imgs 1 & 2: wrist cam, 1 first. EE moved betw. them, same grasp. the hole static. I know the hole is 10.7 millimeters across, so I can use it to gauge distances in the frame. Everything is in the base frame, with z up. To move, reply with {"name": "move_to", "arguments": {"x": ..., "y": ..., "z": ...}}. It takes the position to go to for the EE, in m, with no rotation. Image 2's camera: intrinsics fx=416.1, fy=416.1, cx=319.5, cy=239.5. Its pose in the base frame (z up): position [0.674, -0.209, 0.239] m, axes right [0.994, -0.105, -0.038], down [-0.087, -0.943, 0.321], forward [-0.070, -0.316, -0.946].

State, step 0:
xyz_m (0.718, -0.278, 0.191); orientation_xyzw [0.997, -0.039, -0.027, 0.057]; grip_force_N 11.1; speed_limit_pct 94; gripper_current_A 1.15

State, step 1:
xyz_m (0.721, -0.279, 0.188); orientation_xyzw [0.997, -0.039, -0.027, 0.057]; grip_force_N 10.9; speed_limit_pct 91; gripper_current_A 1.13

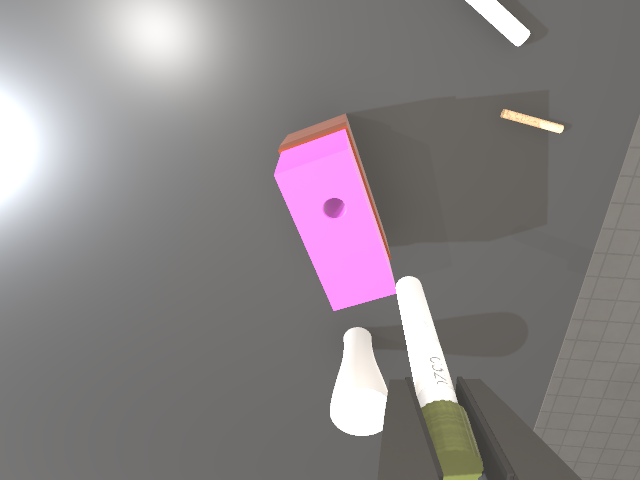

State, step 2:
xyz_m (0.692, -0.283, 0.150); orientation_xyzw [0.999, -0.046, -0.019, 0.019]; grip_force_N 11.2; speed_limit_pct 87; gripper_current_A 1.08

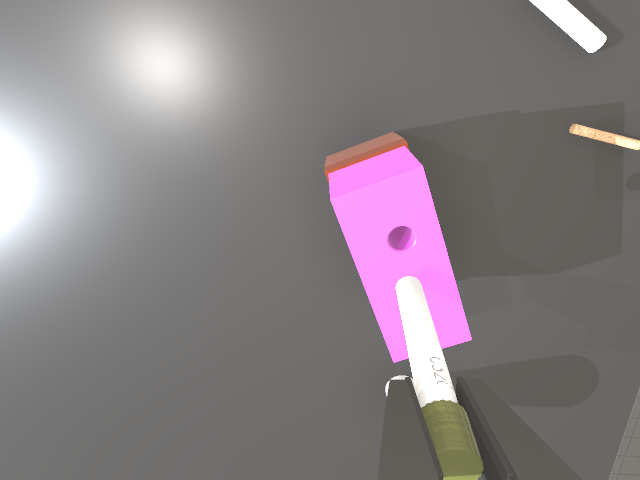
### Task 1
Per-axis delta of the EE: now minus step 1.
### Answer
(-0.029, -0.004, -0.038)

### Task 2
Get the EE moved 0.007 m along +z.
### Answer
{"name": "move_to", "arguments": {"x": 0.692, "y": -0.283, "z": 0.157}}
